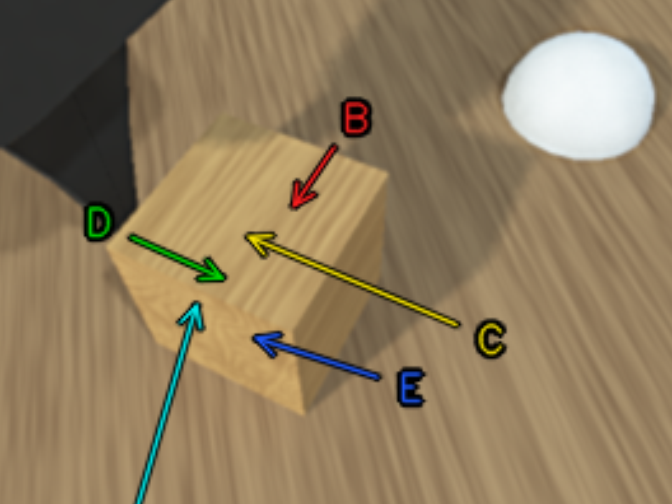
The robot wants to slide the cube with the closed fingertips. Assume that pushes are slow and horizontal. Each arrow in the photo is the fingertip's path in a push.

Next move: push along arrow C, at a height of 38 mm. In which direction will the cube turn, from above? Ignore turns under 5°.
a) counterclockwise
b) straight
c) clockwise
b

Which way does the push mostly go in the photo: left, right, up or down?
left

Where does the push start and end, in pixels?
From (456, 324) to (249, 237)
